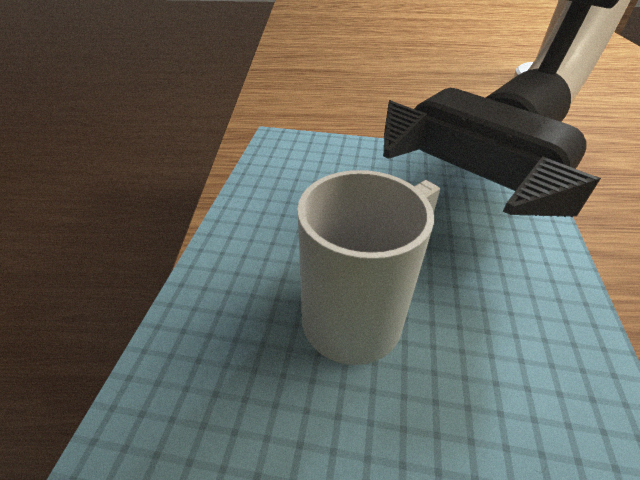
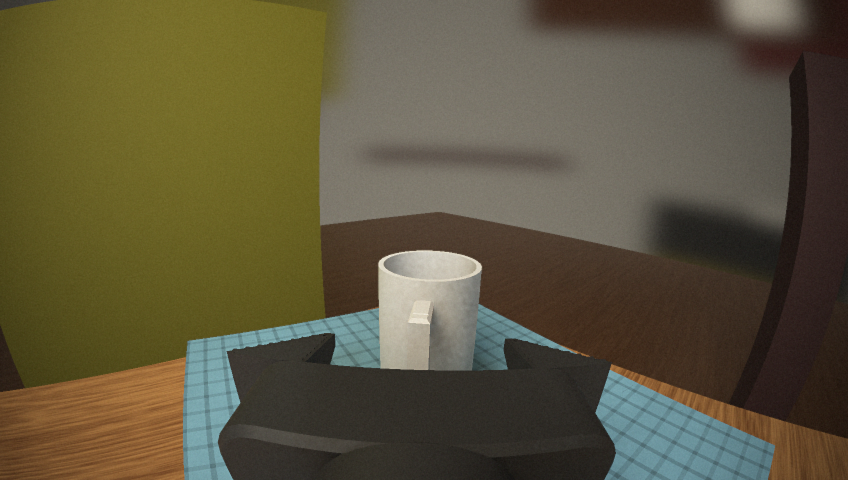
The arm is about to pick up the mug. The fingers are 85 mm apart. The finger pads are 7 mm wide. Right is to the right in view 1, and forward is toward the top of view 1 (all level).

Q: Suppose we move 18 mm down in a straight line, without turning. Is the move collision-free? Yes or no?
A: Yes
